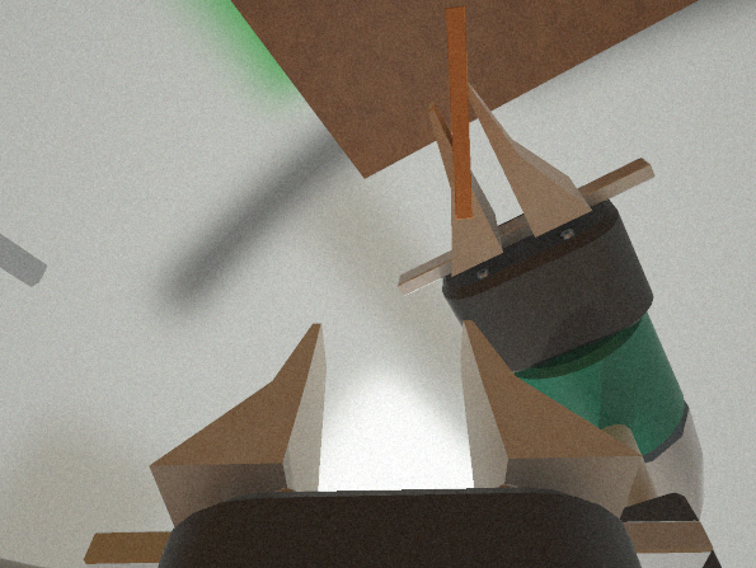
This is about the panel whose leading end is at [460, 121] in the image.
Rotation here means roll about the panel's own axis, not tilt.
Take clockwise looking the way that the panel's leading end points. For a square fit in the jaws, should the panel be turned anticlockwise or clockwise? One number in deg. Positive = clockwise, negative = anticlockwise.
24.4

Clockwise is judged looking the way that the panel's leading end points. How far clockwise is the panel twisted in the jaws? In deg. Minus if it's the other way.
-24.4

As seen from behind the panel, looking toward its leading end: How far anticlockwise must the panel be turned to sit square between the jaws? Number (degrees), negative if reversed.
-24.4
